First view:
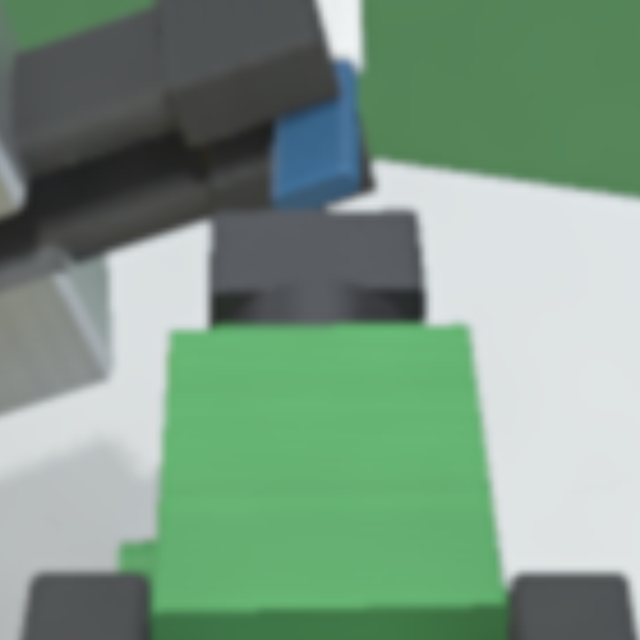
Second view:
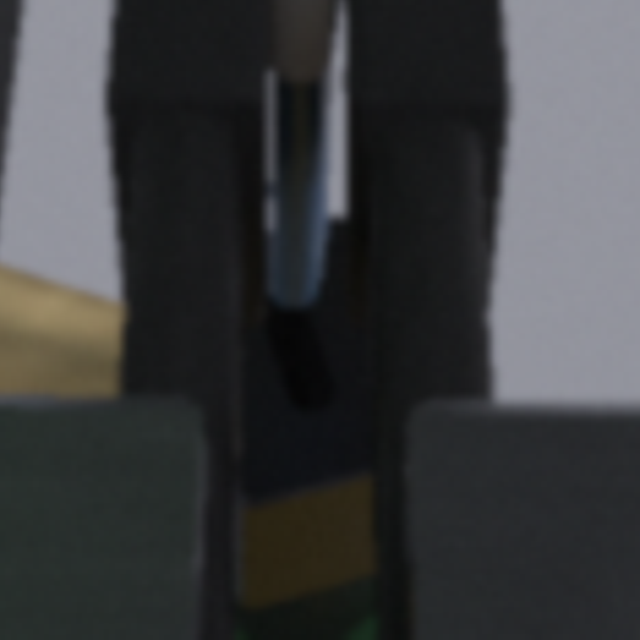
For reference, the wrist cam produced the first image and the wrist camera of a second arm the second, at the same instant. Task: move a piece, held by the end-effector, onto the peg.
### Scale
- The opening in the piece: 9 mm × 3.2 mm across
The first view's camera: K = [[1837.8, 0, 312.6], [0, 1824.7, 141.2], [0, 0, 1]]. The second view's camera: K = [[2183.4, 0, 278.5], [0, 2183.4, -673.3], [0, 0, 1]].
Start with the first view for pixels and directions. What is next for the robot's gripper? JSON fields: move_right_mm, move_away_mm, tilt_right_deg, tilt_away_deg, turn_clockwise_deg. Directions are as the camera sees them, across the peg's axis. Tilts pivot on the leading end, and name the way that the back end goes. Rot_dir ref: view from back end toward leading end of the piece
{"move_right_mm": 0.1, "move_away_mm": 0.0, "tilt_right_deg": -1, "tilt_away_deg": 1, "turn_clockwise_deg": -24}
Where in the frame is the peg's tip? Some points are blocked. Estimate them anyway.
(316, 195)
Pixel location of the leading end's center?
(314, 263)
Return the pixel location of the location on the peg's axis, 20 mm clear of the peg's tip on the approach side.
(315, 340)
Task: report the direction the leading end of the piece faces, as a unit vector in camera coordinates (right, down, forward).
[-0.02, -0.59, 0.80]
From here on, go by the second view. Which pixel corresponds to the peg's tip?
(299, 247)
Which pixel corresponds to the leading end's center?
(297, 349)
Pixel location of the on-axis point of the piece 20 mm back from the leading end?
(293, 528)
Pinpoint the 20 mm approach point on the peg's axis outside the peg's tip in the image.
(293, 446)
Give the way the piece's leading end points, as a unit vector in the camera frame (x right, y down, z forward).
[0.01, -0.86, -0.51]
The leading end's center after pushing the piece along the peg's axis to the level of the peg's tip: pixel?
(300, 248)
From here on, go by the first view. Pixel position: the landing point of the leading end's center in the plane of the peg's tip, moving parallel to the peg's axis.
(315, 195)
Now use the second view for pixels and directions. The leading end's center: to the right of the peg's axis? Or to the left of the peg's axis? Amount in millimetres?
0.1 mm right
